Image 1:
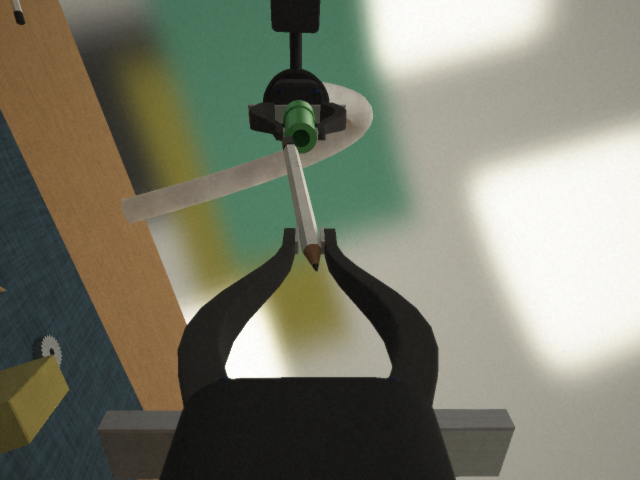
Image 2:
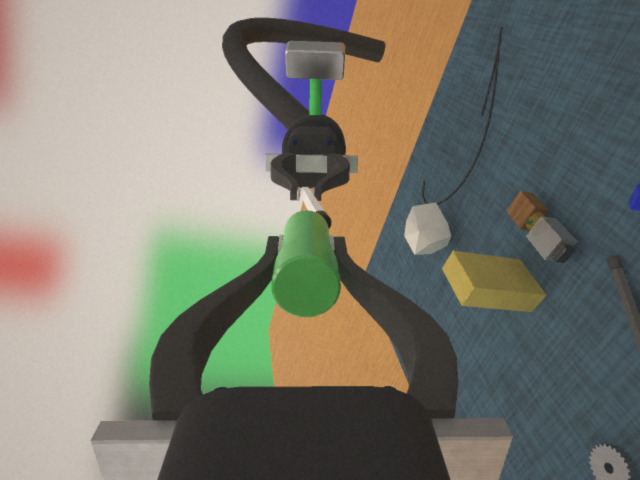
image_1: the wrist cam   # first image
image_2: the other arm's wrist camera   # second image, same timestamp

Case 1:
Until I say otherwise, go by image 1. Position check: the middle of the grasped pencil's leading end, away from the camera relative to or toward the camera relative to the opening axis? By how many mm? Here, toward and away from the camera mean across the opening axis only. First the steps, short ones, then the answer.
Image 1: leading end at [288, 141], opening at [301, 138]
Image 2: leading end at [323, 223], opening at [306, 231]
Let g be the gap along the axis, d the offset away from image 1's camera, and s the offset to the right in image 1
s ≈ -8.5 mm
In image 1 it looks 1.6 mm out along the axis: 0.29 g + 0.95 d + 0.05 s = 1.6
In image 2 it looks 4.3 mm out along the axis: 0.32 g - 0.95 d + 0.04 s = 4.3
Solving: g = 10.9 mm, d = -1.2 mm
Answer: toward, 1.2 mm
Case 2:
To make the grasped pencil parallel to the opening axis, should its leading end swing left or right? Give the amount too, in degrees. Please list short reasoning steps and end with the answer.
Leading end at [288, 141]
50 mm back along its center line: [296, 177]
If it were straight, that would be at [288, 169]
The difference has a component of 7.0 px right
At about 1.76 px/mm, that's 7.0 / 1.76 = 4.0 mm
Its tail end leans asin(4.0 / 50) = 5° that way, so its leading end points left
Answer: right, 5°
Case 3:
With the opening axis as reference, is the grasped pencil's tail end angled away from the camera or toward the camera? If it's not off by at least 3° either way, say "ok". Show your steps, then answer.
If it were straight, the grasped pencil would be seen about 18° from end-on
It's seen about 24° from end-on
Its tail end leans 24 - 18 = 6° away from the camera, so its leading end points toward the camera
Answer: away
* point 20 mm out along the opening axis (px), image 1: [301, 147]
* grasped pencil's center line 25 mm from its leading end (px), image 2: [317, 214]
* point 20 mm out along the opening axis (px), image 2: [306, 219]
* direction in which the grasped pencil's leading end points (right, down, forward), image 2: [0.11, 0.25, -0.96]
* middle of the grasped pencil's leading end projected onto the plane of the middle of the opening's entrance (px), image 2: [323, 229]
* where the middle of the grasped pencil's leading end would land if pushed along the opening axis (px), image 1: [288, 137]
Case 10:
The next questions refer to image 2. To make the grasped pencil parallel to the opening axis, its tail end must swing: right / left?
right
